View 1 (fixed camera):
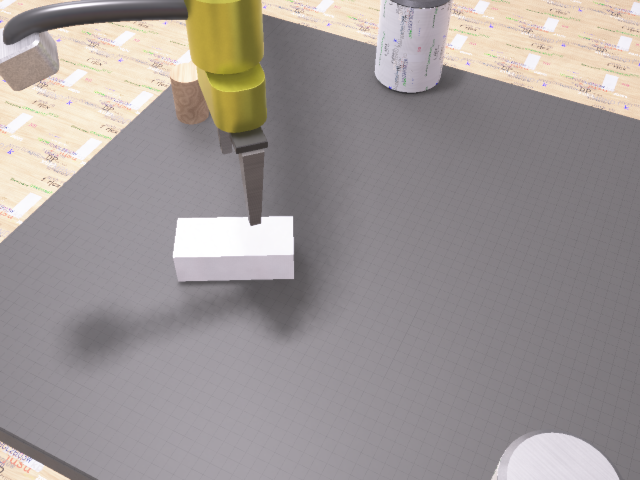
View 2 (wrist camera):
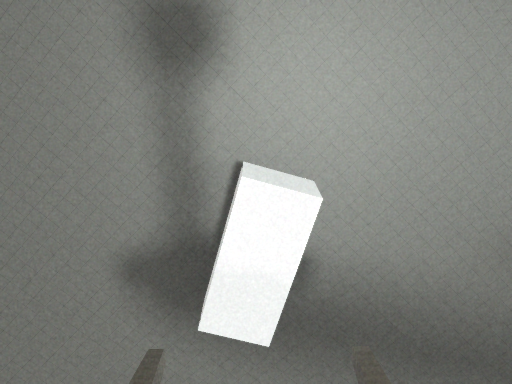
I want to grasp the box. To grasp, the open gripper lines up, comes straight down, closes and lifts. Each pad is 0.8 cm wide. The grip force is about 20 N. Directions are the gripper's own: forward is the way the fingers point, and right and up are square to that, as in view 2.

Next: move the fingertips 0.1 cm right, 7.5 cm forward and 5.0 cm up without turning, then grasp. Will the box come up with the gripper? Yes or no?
Yes

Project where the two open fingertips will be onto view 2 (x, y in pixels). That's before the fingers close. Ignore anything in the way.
[188, 187] and [327, 185]

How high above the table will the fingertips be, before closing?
1.1 cm

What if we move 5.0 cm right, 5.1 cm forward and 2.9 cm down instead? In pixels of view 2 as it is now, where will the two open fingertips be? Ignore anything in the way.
[276, 329] and [413, 327]
